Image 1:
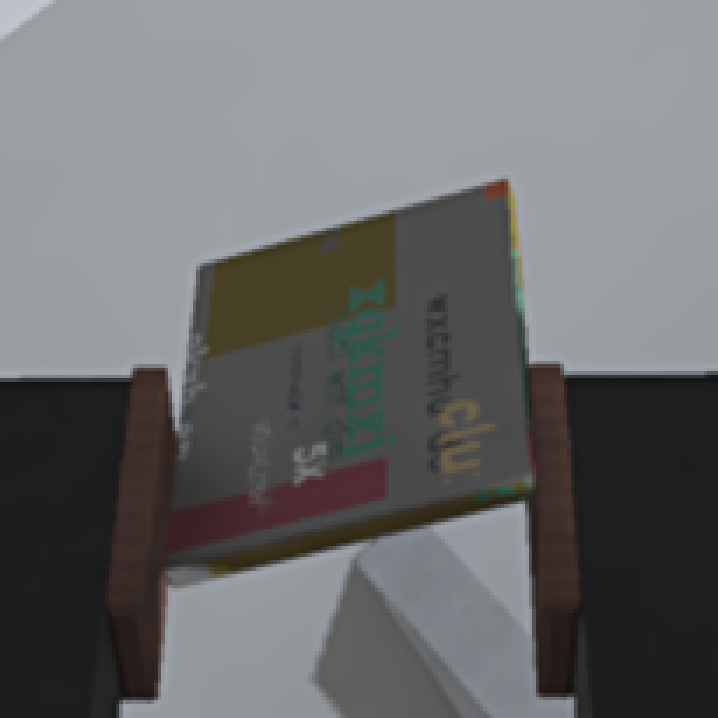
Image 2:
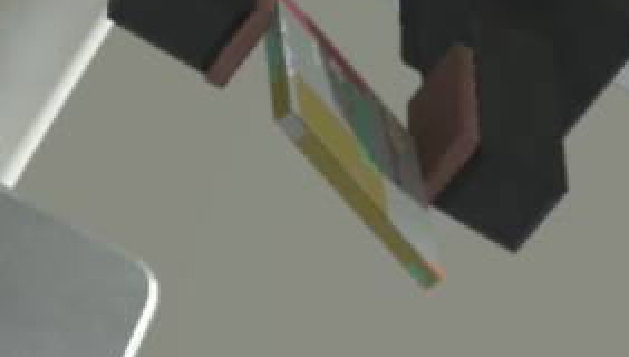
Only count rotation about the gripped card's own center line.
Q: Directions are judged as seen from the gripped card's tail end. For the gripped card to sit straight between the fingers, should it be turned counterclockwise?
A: No
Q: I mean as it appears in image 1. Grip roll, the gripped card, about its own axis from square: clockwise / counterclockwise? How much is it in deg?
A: 19° counterclockwise
